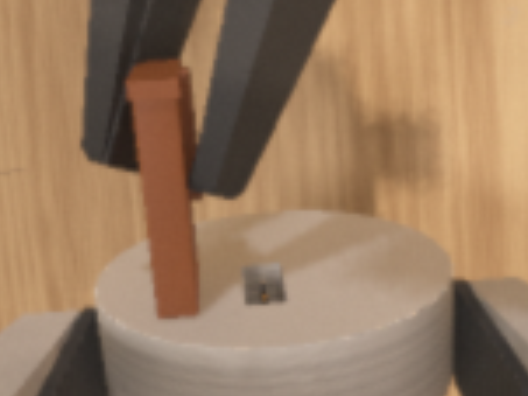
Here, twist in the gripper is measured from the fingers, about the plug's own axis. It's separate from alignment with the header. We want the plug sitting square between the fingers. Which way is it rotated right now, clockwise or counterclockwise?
Right now it's rotated counterclockwise, by 28°.
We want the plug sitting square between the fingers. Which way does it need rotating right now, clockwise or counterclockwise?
It needs rotating clockwise, by 28°.
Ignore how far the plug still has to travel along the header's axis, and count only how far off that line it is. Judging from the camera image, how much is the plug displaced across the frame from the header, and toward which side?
11 mm toward the left
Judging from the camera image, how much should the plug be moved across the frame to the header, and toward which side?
11 mm toward the right
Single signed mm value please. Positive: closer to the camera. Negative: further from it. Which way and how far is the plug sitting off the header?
2
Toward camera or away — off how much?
2 mm toward the camera.
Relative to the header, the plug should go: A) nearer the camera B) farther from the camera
B
